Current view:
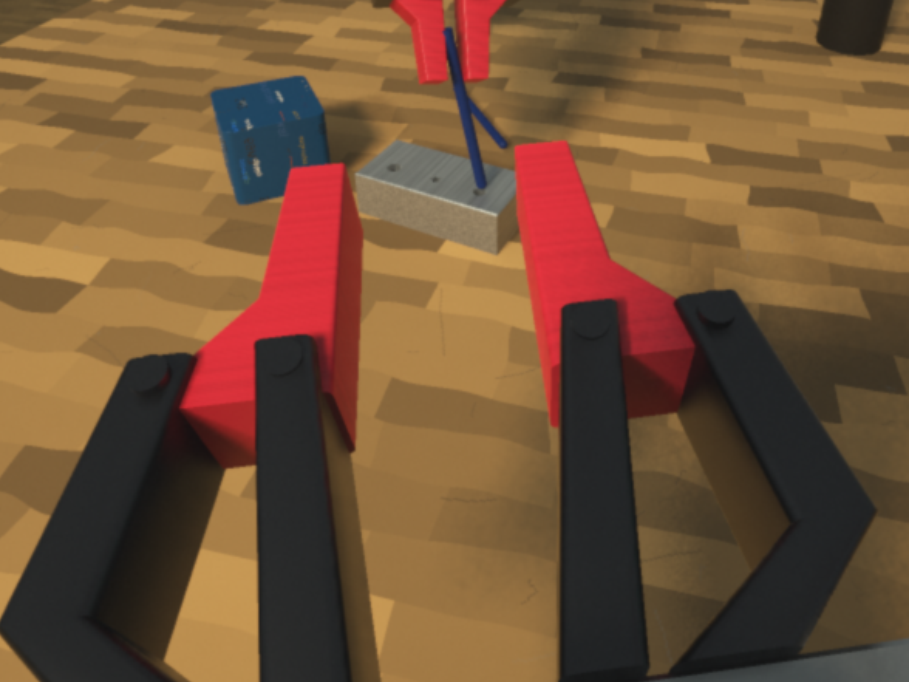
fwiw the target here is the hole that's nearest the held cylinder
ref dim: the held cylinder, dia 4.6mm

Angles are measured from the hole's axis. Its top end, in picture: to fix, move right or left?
right
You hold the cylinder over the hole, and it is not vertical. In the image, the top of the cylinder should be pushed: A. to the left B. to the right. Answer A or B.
B
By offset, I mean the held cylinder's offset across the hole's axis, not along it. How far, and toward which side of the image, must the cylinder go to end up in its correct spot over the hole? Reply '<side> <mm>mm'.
left 1.2mm
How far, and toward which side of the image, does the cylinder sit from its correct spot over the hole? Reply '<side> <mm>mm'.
right 1.2mm
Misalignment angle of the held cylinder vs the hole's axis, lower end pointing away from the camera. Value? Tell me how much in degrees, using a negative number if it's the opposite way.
-4
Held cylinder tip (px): (482, 188)
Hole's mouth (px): (479, 191)
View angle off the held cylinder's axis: 61 deg
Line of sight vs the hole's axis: 56 deg
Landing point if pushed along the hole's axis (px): (482, 188)
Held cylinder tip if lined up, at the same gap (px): (479, 191)
